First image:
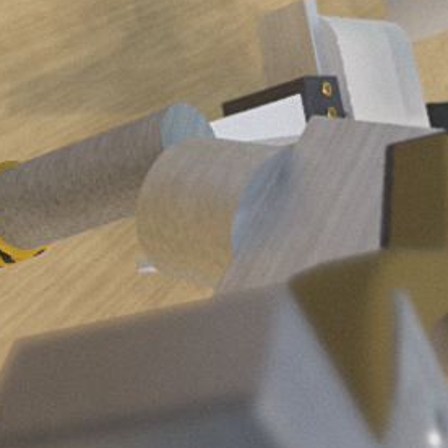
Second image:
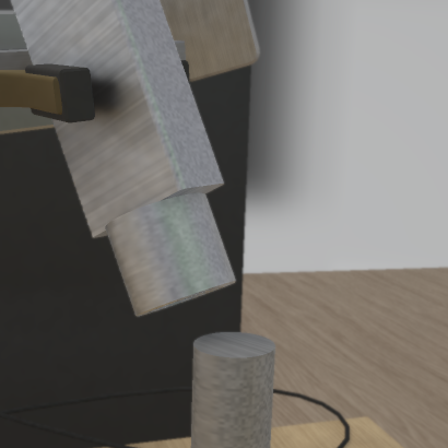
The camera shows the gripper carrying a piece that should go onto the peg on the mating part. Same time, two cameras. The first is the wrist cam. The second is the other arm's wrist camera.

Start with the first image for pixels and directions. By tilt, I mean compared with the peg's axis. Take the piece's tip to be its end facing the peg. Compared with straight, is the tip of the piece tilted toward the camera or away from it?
The tip is tilted 17° away from the camera.

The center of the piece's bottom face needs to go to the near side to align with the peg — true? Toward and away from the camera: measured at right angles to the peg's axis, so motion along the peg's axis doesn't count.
No

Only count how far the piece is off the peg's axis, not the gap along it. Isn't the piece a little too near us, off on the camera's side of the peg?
Yes

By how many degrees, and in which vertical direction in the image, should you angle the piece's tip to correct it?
20° down

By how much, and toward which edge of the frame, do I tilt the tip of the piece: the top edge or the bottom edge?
20° toward the bottom edge
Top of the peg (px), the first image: (192, 146)
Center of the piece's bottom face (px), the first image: (192, 206)
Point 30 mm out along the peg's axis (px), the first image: (340, 93)
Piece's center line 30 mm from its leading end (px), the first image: (341, 237)
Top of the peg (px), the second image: (234, 344)
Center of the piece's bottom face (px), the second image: (186, 299)
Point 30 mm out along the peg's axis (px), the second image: (240, 193)
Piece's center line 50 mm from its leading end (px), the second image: (110, 81)
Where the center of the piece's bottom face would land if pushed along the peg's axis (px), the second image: (186, 324)
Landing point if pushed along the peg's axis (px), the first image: (164, 215)

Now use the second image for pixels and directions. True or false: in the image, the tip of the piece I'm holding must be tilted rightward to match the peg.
False
